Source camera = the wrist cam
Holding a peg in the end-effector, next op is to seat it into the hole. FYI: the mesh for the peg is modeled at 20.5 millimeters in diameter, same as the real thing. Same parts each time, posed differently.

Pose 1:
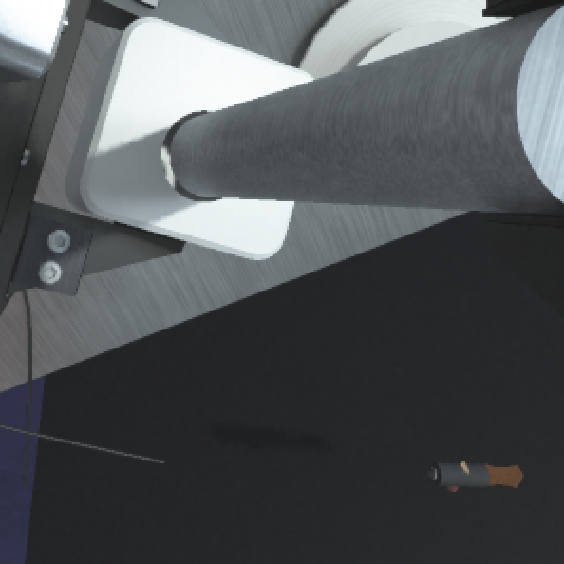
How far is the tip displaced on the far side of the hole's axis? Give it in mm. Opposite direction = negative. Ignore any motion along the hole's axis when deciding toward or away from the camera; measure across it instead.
0

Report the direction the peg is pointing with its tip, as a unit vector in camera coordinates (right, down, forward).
[-0.23, -0.02, 0.97]

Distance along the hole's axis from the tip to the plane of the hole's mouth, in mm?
3 mm

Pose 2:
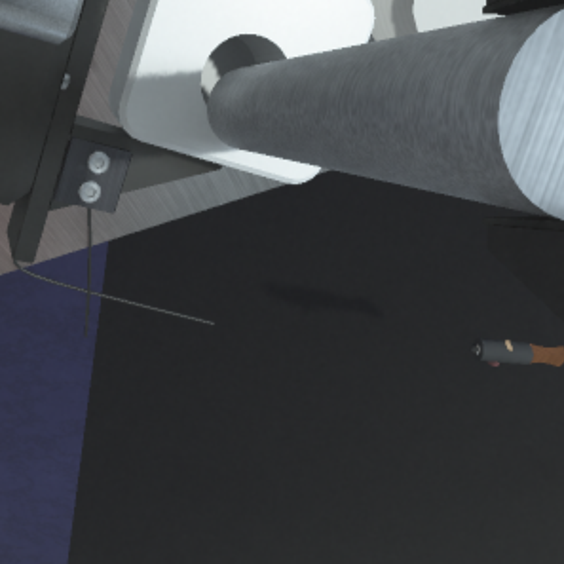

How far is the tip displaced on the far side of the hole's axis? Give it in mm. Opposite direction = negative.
2

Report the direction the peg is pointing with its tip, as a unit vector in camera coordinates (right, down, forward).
[-0.14, -0.13, 0.98]

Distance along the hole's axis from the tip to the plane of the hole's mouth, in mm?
1 mm

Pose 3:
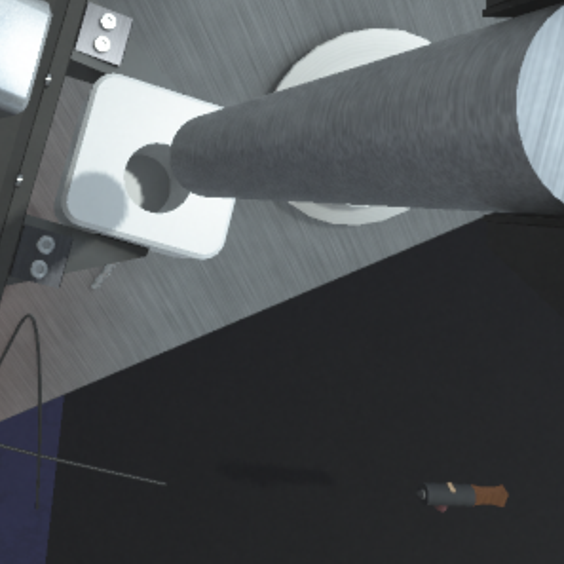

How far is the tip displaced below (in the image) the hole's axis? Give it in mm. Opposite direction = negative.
0

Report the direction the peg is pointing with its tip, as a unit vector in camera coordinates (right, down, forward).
[-0.23, -0.02, 0.97]

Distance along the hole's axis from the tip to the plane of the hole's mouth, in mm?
Unclear from nearly end-on: roughly 39 to 62 mm. A look from the side would settle it.

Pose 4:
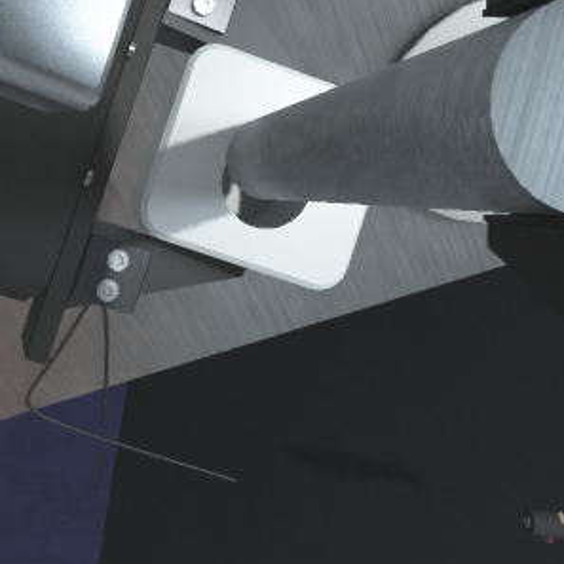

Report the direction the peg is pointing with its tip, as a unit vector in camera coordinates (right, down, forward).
[-0.09, -0.01, 1.00]

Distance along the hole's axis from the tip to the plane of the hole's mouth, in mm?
0 mm
